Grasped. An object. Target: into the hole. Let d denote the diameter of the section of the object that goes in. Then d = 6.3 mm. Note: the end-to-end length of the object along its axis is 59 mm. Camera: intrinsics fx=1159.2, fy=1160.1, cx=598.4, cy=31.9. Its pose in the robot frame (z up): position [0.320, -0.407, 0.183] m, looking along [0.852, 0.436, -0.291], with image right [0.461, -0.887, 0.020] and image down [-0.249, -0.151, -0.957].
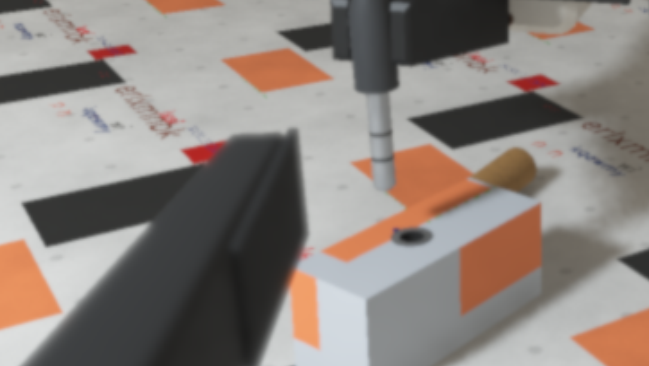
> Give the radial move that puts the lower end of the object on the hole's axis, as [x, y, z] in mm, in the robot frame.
[1.6, -7.6, 0.0]
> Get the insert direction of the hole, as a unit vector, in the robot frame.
[0.00, 0.00, -1.00]
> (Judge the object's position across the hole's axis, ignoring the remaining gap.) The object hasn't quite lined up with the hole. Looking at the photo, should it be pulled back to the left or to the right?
It should be pulled back to the right.
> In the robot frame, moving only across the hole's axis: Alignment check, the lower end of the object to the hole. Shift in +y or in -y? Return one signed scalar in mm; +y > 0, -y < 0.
-7.6
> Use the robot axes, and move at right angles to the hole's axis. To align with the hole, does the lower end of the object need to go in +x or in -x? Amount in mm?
+x, 1.6 mm
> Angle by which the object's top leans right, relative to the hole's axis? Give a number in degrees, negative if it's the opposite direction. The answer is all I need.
-2.1
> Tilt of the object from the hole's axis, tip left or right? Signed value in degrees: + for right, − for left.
2.1
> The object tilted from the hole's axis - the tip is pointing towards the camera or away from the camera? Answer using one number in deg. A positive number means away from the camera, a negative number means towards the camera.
-0.8
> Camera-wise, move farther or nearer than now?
Nearer
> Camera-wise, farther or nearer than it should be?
Farther
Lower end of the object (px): [384, 187]
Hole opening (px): [412, 236]
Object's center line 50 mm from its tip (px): [371, 16]
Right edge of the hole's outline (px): [424, 235]
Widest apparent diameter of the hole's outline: 25 px
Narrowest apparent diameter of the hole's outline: 11 px
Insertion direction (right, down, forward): [-0.02, 0.96, 0.29]
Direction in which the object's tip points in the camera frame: [0.02, 0.96, 0.28]
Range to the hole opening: 33.7 cm
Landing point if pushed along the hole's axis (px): [386, 232]
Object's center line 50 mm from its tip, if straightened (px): [378, 16]
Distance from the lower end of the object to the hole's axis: 7.8 mm
